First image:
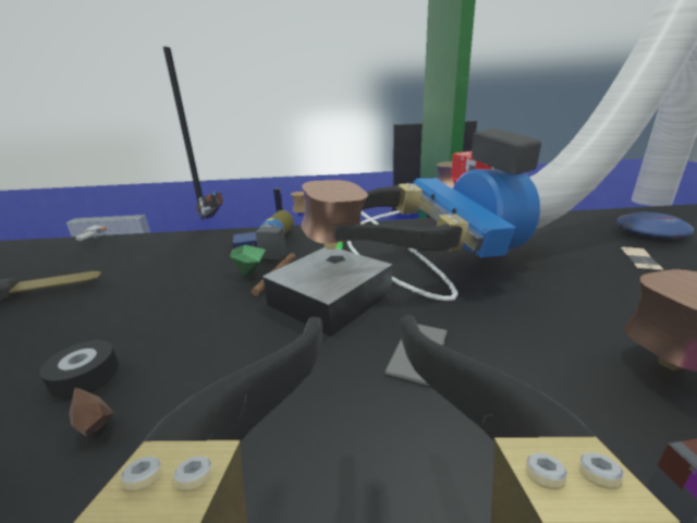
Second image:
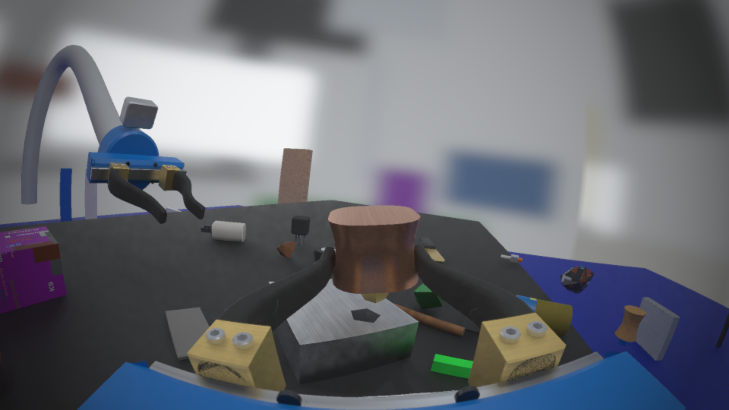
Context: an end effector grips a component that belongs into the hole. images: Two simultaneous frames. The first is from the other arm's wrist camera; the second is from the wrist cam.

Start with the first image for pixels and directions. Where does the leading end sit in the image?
(330, 246)
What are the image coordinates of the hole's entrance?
(336, 259)
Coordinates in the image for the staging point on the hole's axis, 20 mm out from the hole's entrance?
(334, 236)
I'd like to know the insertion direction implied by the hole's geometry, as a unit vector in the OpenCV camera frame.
[0.04, 0.91, 0.42]
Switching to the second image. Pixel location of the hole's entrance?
(365, 315)
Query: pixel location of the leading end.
(374, 297)
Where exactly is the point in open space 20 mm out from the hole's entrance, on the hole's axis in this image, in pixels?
(369, 283)
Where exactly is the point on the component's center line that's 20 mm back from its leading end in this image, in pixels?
(374, 265)
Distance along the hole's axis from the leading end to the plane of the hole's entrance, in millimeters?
10 mm
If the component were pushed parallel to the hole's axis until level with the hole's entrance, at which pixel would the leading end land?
(372, 313)
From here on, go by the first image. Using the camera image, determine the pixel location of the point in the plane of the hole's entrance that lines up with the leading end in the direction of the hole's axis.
(331, 257)
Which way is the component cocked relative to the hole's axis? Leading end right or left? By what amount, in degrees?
7° left
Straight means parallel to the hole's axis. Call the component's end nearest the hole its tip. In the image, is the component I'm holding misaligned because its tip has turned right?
No
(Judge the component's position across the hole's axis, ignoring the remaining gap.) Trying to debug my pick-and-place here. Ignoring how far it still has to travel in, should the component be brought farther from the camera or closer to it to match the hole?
Closer
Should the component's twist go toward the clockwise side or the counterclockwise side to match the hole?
counterclockwise
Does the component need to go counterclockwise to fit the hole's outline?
Yes
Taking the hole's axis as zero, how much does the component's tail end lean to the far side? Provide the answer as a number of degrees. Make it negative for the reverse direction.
-7
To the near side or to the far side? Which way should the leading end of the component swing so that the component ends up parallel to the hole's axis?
Near side
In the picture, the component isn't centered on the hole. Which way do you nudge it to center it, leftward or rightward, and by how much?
Rightward, 4 mm
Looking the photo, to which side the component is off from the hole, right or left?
Left
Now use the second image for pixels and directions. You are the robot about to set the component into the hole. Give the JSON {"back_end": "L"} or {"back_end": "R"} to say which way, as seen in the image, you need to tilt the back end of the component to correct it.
{"back_end": "R"}
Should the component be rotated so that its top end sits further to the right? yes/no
yes
